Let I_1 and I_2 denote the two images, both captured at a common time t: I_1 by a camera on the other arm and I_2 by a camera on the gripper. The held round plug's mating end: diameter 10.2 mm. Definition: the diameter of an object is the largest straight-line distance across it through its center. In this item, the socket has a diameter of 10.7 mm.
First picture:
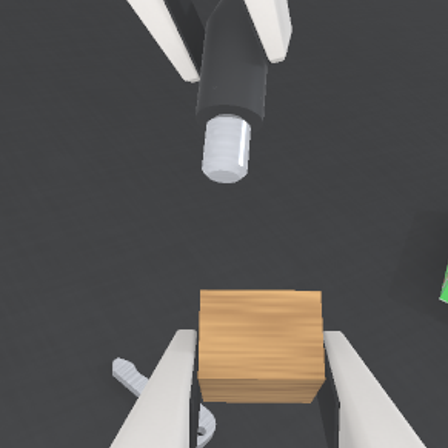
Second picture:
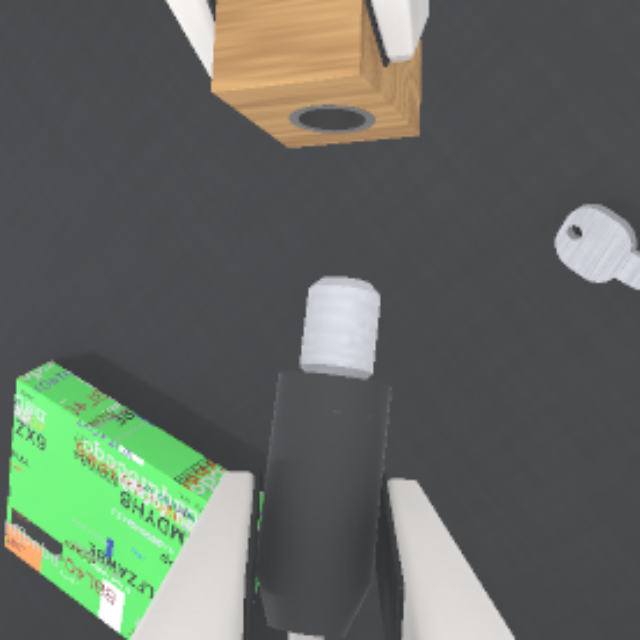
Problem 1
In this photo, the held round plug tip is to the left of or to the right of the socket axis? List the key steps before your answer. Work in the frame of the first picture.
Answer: Leading end at (223, 176), socket at (253, 312)
Gap along the axis ≈ 28.0 mm
Pushed straight in, it lands at (222, 300)
Its miss has a component of 30.5 px to the left
Scale that way ≈ 4.74 px/mm
Offset = 30.5 / 4.74 = 6.4 mm
So: left
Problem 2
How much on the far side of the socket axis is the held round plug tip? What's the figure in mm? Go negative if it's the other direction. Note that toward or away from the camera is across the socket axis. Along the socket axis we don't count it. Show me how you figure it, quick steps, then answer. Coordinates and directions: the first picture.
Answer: The first picture: leading end at (223, 176), socket at (253, 312)
The second picture: leading end at (345, 282), socket at (332, 119)
Let g be the gap along the axis, d the offset away from the first picture's camera, and s the offset to the right in the first picture
s ≈ -6.4 mm
In the first picture it looks 29.5 mm out along the axis: 0.97 g - 0.25 d - 0.01 s = 29.5
In the second picture it looks 23.0 mm out along the axis: 0.95 g + 0.3 d + 0.12 s = 23.0
Solving: g = 28.0 mm, d = -9.3 mm
So: -9.3
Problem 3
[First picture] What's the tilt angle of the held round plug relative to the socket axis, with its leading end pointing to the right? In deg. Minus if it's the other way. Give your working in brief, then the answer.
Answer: Leading end at (223, 176)
30 mm back along its center line: (234, 62)
If it were straight, that would be at (225, 64)
The difference has a component of 9.5 px to the right
At about 4.15 px/mm, that's 9.5 / 4.15 = 2.3 mm
Its rear end leans asin(2.3 / 30) = 4° that way, so its leading end points to the left
So: -4
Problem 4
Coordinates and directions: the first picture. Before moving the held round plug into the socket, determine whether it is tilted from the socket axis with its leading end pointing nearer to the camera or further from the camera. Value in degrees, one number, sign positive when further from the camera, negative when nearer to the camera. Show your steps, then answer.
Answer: Leading end at (223, 176)
30 mm back along its center line: (234, 62)
If it were straight, that would be at (225, 64)
The difference has a component of 2.4 px nearer to the camera
At about 2.32 px/mm, that's 2.4 / 2.32 = 1.0 mm
Its rear end leans asin(1.0 / 30) = 2° that way, so its leading end points further from the camera
So: 2
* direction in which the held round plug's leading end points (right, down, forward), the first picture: [-0.09, 0.90, -0.43]
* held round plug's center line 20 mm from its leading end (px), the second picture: (329, 424)
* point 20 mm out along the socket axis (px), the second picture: (328, 242)
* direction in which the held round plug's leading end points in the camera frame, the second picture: [0.13, -0.96, 0.25]
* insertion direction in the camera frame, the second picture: [0.04, -0.97, 0.25]
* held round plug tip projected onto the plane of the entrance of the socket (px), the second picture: (350, 96)
